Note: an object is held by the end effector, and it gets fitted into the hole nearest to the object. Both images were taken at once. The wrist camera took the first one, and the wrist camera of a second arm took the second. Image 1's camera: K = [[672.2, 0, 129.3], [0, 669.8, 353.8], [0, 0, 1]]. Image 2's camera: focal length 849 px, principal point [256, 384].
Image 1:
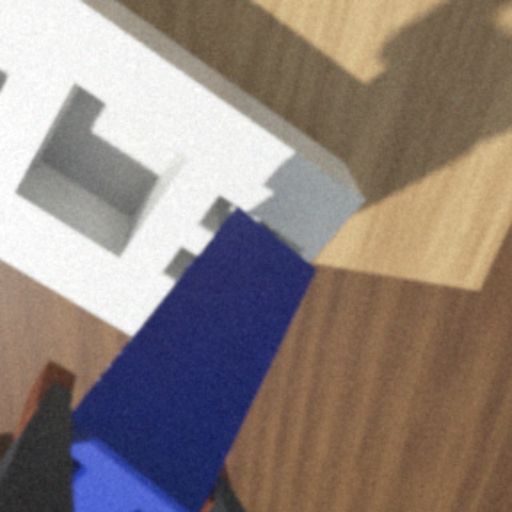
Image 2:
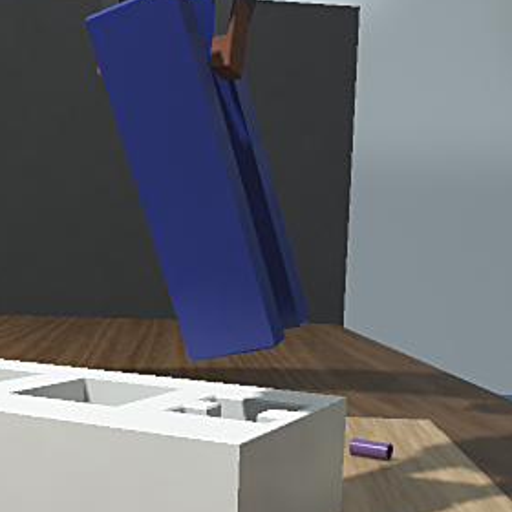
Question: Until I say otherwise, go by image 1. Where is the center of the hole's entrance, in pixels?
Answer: [231, 261]
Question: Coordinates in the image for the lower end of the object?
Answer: [248, 268]
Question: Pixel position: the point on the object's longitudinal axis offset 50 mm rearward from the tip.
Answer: [203, 338]
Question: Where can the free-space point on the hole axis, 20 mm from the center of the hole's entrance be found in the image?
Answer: [232, 283]
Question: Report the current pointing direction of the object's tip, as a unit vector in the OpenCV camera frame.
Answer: [0.42, -0.54, 0.73]
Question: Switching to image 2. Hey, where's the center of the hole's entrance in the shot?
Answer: [238, 407]
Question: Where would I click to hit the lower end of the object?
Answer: [251, 341]
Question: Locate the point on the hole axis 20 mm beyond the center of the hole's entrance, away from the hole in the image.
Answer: [240, 355]
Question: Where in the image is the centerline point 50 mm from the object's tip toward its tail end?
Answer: [214, 213]
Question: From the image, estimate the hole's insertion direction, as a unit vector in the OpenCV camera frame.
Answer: [-0.04, 0.99, 0.16]
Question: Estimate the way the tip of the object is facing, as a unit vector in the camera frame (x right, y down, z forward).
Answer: [0.27, 0.93, 0.25]
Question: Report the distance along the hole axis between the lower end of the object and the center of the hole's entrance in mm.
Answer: 24.6 mm
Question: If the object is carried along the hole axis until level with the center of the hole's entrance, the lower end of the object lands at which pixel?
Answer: [249, 403]
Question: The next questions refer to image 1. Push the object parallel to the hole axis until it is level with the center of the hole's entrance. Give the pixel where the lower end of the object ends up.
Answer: [245, 242]
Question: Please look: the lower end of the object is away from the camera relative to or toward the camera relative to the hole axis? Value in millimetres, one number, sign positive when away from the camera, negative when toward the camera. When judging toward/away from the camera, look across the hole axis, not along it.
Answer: -7.6
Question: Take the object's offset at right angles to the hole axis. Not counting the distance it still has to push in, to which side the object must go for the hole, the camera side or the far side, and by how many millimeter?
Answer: To the far side, 7.6 mm.
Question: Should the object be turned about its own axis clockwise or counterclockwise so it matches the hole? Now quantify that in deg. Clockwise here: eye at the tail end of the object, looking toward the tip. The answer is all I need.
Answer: 0°
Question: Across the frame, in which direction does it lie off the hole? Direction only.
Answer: right
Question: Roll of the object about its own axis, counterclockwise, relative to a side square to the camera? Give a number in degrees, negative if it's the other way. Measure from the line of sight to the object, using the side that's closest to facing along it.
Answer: -8
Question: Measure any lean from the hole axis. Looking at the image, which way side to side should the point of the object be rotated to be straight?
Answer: Left
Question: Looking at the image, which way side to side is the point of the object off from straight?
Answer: Right
